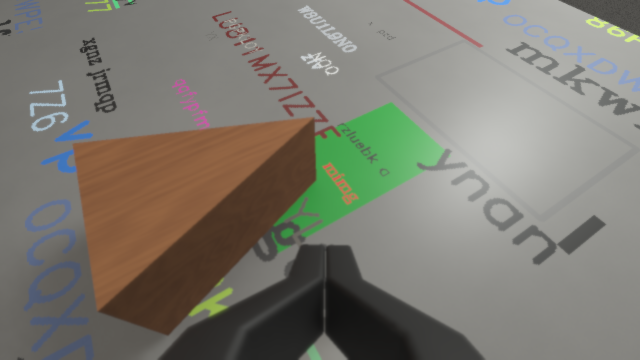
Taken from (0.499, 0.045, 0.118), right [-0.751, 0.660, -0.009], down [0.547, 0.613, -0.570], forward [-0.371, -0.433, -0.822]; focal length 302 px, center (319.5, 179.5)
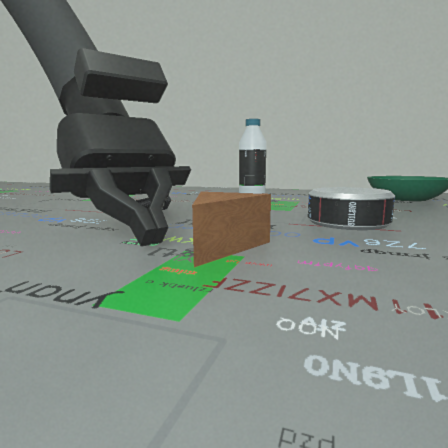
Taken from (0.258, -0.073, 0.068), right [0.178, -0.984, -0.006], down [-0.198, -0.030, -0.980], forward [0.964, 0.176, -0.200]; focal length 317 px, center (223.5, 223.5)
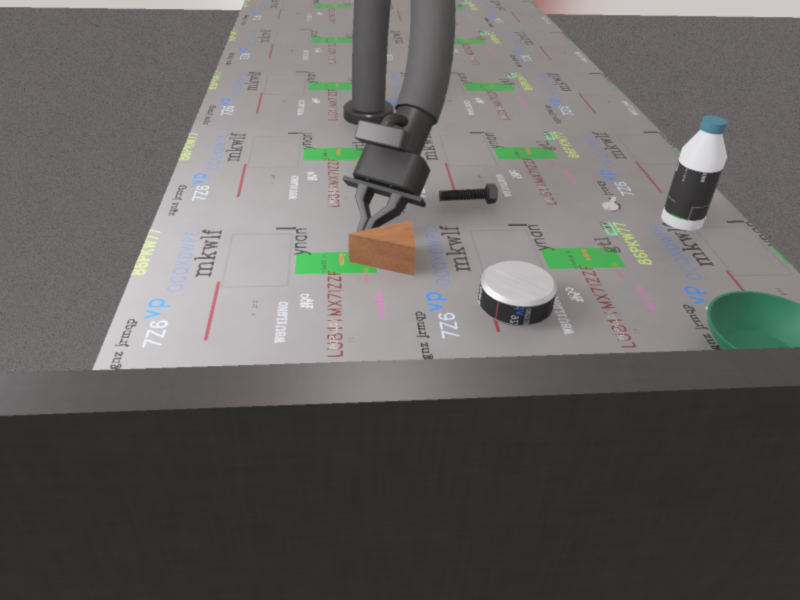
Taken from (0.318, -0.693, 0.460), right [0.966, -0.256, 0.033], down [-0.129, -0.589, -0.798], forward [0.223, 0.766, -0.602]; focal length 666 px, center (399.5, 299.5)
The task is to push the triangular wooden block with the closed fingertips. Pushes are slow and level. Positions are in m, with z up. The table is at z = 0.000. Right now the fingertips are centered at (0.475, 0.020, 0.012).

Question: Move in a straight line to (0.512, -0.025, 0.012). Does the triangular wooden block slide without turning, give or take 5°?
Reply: No
